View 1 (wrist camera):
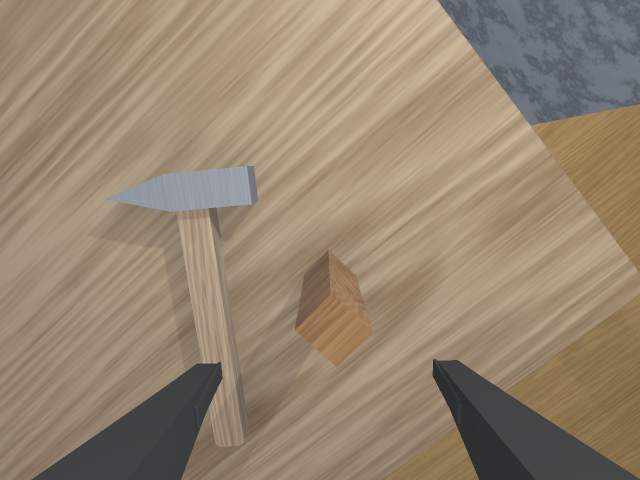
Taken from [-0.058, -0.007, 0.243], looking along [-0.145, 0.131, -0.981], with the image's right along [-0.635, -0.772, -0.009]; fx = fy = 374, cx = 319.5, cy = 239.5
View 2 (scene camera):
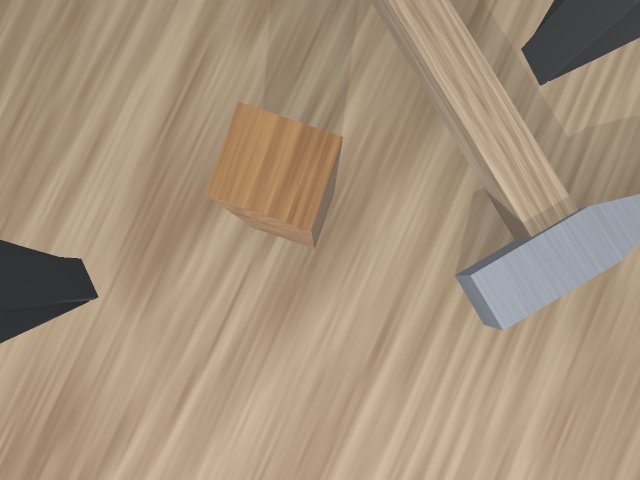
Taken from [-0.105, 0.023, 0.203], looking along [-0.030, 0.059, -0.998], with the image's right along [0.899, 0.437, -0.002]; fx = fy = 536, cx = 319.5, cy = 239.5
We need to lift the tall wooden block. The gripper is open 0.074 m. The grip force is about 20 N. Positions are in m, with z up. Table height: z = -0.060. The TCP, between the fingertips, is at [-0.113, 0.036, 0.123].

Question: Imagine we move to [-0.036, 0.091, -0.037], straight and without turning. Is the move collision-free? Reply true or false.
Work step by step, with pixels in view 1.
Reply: Path of the gripper's tip: [326, 368] to [204, 227]
Height above the table: 0.183 m to 0.023 m
Nothing is in the way.
Answer: true

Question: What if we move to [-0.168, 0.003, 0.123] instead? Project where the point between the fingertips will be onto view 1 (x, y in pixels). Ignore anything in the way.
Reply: [494, 424]

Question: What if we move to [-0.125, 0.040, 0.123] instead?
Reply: [339, 399]

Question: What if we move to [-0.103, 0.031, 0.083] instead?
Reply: [321, 298]

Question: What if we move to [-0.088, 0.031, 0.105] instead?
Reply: [296, 291]

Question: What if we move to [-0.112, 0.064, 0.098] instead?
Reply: [274, 373]

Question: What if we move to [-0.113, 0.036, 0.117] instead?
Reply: [328, 359]

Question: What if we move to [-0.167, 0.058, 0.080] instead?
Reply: [361, 425]
